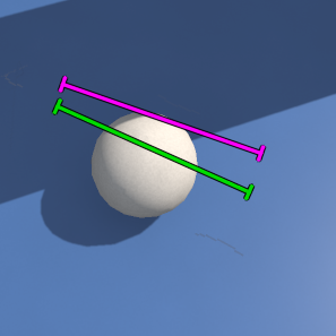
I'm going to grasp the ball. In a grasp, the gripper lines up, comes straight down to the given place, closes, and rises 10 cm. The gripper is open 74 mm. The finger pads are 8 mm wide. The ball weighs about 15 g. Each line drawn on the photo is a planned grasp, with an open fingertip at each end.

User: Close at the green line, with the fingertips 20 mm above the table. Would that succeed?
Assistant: Yes.
